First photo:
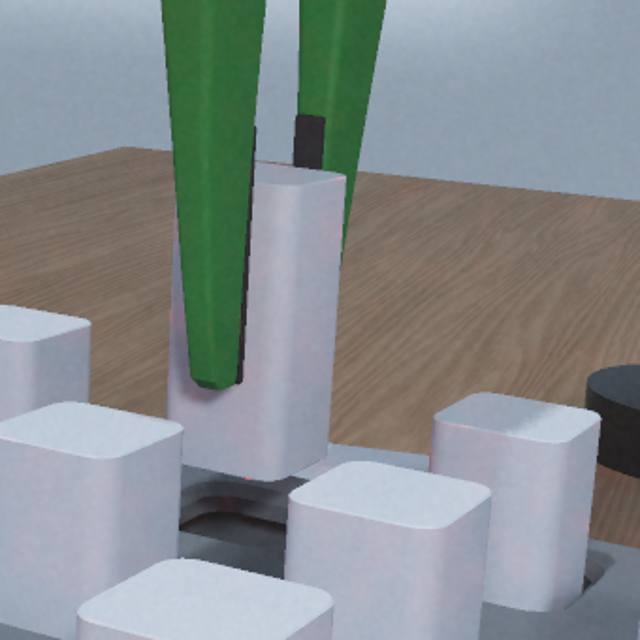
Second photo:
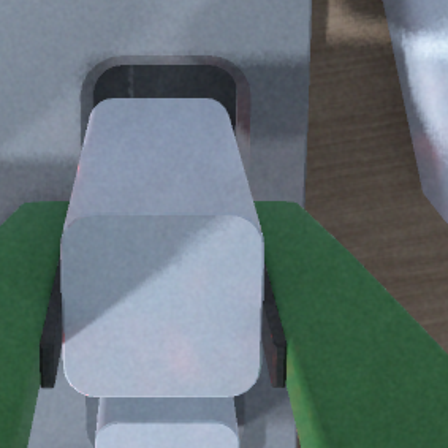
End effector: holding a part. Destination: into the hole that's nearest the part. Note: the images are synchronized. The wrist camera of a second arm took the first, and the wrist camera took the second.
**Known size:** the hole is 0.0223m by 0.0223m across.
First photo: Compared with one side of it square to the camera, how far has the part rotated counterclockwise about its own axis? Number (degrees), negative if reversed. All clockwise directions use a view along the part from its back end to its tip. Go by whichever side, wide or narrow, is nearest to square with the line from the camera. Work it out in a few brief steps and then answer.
Across its tip, its midline runs from (190, 444) to (305, 468)
Square to the camera, that would run from (180, 453) to (313, 460)
So it's rolled about 28° clockwise
Answer: -28
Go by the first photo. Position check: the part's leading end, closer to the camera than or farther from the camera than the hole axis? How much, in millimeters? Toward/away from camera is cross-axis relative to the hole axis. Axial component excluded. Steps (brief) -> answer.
The first photo: tip at (247, 456), hole at (241, 512)
The second photo: tip at (159, 164), hole at (165, 138)
Let g be the gap along the axis, d the offset away from the first photo's camera, and s the offset to the right in the first photo
s ≈ 0.5 mm
In the first photo it looks 8.5 mm out along the axis: 0.95 g + 0.32 d = 8.5
In the second photo it looks -1.1 mm across the axis (right is positive): 0.9 d + 0.43 s = -1.1
Solving: g = 9.4 mm, d = -1.5 mm
Answer: Closer, 1.5 mm
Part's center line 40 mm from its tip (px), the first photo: (261, 194)
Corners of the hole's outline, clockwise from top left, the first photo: (140, 516), (214, 481), (337, 507), (270, 547)
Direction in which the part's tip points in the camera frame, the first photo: [-0.07, 0.96, 0.26]
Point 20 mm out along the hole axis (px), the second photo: (167, 183)
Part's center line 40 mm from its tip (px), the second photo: (162, 292)
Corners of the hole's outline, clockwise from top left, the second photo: (92, 67), (239, 67), (236, 206), (94, 206)
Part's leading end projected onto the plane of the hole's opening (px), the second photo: (158, 144)
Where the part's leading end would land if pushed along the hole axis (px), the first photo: (243, 515)
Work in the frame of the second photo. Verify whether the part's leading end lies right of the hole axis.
No
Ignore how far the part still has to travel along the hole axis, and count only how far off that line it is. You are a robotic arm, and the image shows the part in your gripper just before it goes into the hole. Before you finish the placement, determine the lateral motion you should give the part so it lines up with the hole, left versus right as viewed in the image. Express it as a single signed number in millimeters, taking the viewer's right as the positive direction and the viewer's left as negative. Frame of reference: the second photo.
+1.1 mm
